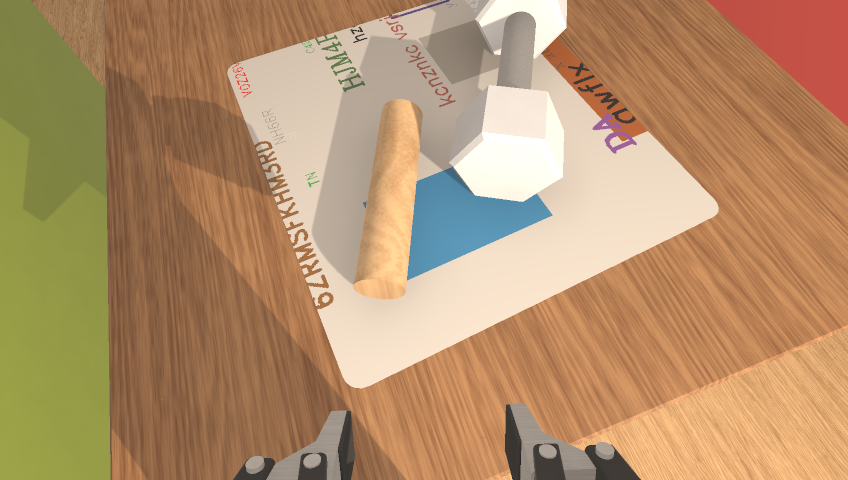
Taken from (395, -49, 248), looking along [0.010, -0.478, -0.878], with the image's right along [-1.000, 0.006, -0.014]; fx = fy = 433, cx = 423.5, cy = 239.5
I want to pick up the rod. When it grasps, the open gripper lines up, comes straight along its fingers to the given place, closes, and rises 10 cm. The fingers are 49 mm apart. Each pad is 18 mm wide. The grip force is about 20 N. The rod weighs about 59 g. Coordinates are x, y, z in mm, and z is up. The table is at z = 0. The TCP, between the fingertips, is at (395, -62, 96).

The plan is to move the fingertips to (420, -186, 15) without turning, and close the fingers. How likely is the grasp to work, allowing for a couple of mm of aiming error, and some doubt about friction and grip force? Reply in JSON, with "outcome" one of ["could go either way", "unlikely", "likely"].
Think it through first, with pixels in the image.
Open fingertips: (348, 227) and (426, 224)
Their height above the table: 15 mm
Way in: clear.
The fingers overlap it by 31 mm from their tips.
Width at the pads: 31 mm
Once gripped, the pads press on it about 5° from head-on.
Weight: about 59 g
Center of mass: (392, 192)
The pads can hold that.
Answer: {"outcome": "likely"}
